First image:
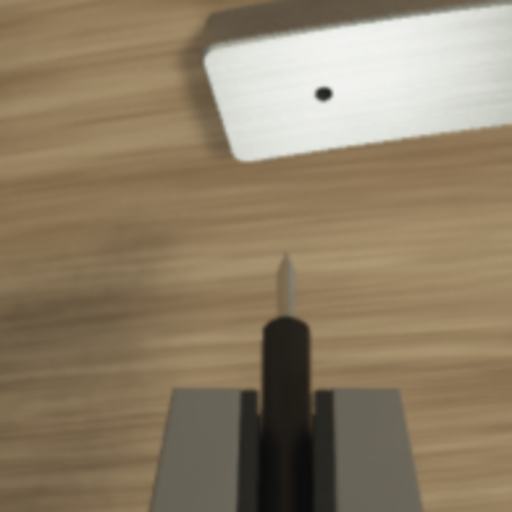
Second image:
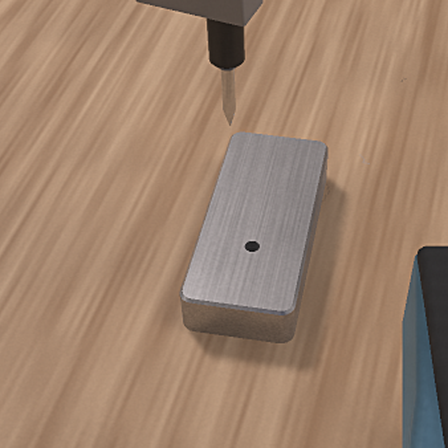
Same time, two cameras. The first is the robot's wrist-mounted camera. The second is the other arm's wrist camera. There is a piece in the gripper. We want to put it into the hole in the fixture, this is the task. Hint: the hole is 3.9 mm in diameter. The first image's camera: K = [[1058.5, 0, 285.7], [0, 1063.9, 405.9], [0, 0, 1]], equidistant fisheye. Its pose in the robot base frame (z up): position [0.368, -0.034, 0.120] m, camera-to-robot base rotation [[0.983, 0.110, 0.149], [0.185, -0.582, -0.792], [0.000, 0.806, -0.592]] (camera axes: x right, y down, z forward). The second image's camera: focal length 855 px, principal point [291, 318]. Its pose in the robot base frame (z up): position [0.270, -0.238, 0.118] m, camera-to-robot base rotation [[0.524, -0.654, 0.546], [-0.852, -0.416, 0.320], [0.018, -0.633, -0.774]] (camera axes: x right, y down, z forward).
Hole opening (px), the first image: [323, 94]
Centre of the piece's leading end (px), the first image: [286, 252]
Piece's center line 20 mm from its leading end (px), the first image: [286, 350]
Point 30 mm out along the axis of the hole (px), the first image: [328, 201]
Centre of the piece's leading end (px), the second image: [230, 125]
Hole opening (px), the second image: [252, 246]
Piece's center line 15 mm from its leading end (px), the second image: [227, 64]
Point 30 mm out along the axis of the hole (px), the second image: [249, 155]
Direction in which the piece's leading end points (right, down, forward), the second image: [-0.02, 0.63, 0.77]
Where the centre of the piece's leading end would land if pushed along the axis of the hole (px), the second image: [236, 263]
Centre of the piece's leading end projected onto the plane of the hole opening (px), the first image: [286, 88]
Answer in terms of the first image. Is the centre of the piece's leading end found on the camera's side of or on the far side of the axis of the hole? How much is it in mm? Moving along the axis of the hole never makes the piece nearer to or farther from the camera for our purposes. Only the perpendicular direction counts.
1.6 mm to the camera's side
